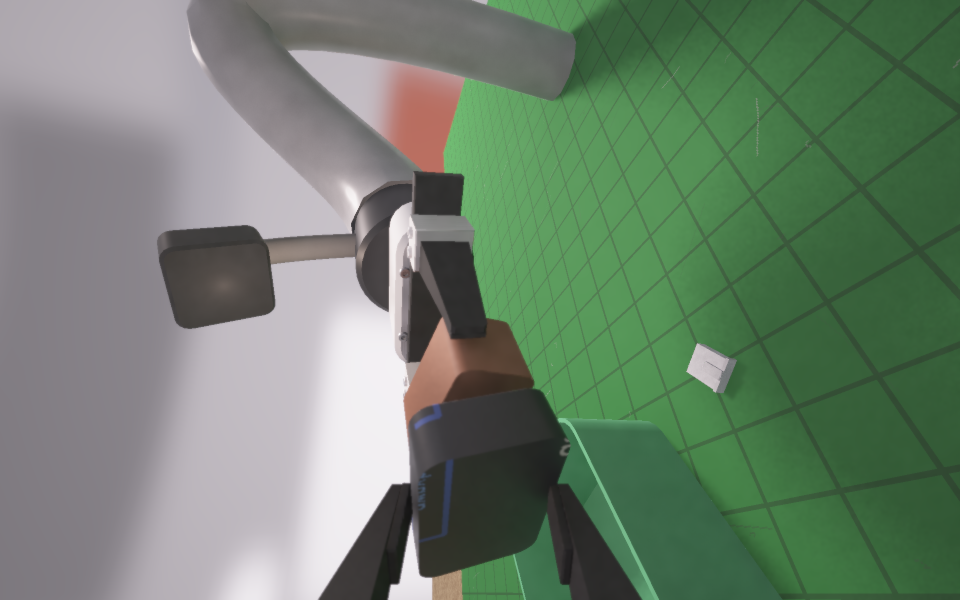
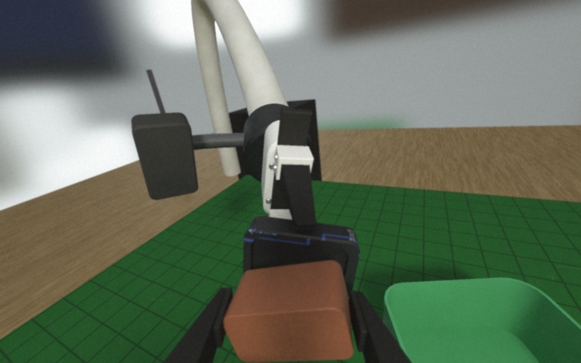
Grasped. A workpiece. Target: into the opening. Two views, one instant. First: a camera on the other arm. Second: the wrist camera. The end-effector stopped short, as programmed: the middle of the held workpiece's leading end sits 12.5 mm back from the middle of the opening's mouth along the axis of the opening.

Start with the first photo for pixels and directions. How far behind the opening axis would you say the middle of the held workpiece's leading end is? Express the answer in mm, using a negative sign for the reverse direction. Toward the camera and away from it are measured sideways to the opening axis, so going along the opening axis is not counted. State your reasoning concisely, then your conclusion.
The first photo: leading end at (470, 425), opening at (472, 461)
The second photo: leading end at (294, 286), opening at (297, 265)
Let g be the gap along the axis, d the offset away from the first photo's camera, and s the offset to the right in the first photo
s ≈ 2.7 mm
In the first photo it looks 10.5 mm out along the axis: 0.87 g - 0.49 d + 0.01 s = 10.5
In the second photo it looks 0.1 mm across the axis (right is positive): 0.98 d - 0.22 s = 0.1
Solving: g = 12.4 mm, d = 0.7 mm
Answer: 0.7
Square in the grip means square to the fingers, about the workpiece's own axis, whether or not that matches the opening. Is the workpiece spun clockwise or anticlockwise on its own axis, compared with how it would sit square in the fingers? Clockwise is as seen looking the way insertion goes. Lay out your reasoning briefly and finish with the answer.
Across its leading end, its midline runs from (431, 423) to (505, 427)
Square in the fingers, that would run from (428, 430) to (509, 420)
So it's rolled about 16° anticlockwise
Answer: anticlockwise
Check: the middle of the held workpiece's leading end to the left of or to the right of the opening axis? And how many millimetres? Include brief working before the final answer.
Leading end at (470, 425), opening at (472, 461)
Gap along the axis ≈ 12.5 mm
Pushed straight in, it lands at (481, 459)
Its miss has a component of 9.1 px to the right
Scale that way ≈ 3.4 px/mm
Offset = 9.1 / 3.4 = 2.7 mm
Answer: 2.7 mm right
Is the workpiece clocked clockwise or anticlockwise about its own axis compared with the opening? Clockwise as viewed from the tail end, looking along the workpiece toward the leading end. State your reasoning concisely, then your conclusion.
Across its leading end, its midline runs from (431, 423) to (505, 427)
Matched to the opening, that would run from (428, 431) to (509, 419)
So it's rolled about 19° anticlockwise
Answer: anticlockwise
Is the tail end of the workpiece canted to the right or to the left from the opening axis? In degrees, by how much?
3 degrees right
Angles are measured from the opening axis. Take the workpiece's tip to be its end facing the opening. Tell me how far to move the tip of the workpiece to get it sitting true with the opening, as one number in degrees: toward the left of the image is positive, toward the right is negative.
-3°
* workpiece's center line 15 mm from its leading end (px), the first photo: (460, 389)
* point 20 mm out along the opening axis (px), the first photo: (456, 408)
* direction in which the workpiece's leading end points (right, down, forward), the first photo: [0.24, 0.60, -0.76]
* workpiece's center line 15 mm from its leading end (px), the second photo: (290, 313)
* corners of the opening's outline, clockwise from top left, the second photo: (251, 236), (349, 249), (341, 294), (250, 280)
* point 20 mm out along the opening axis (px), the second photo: (293, 294)
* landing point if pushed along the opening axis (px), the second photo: (297, 270)
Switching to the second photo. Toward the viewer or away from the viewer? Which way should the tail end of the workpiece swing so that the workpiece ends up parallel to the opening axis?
toward
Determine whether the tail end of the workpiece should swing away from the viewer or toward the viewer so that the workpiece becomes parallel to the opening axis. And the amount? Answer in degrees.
3 degrees toward
